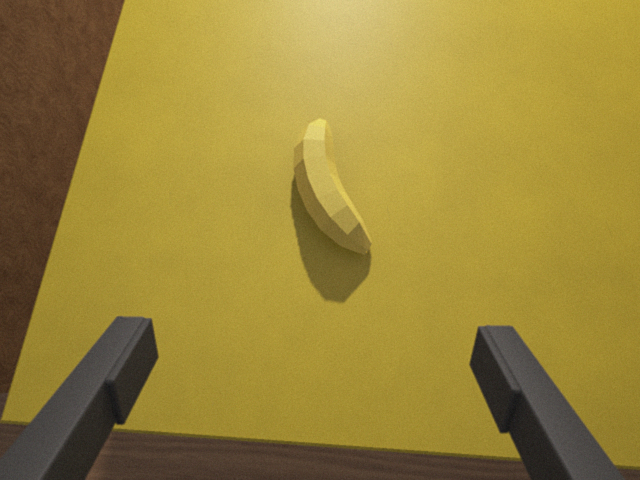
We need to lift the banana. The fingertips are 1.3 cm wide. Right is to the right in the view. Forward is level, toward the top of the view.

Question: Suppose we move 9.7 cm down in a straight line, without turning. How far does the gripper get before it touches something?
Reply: All the way
